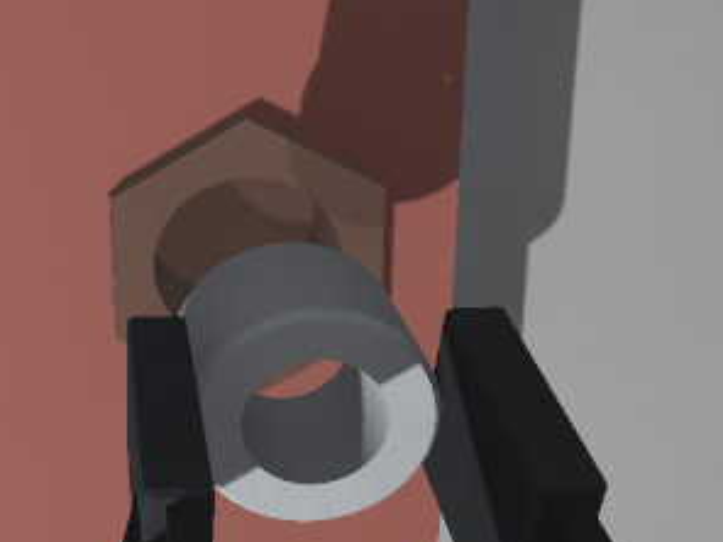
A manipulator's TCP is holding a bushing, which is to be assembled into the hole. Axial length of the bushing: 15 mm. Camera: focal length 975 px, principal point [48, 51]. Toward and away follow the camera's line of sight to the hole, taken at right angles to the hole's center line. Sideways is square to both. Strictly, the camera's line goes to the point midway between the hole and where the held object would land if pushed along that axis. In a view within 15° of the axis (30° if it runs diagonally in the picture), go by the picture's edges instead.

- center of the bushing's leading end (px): [284, 342]
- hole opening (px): [247, 265]
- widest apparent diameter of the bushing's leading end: 226 px
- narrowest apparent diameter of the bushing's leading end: 191 px
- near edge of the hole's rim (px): [217, 183]
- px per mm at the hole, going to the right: 6.9
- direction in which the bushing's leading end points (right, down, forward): [0.01, -0.30, 0.95]
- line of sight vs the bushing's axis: 35.8°
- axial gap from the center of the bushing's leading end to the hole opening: 24.1 mm
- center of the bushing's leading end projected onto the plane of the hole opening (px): [249, 251]

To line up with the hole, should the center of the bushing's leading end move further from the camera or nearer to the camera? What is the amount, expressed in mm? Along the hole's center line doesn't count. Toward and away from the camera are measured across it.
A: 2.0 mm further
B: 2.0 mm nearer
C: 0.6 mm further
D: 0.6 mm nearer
A

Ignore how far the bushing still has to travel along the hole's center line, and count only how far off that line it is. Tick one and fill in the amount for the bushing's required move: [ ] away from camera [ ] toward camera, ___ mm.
Away from camera, 2.0 mm

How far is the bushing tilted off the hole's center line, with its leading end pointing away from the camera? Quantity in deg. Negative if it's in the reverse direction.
-2.1

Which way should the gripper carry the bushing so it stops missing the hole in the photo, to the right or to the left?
It should carry it to the left.

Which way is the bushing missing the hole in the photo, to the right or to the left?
It's missing it to the right.
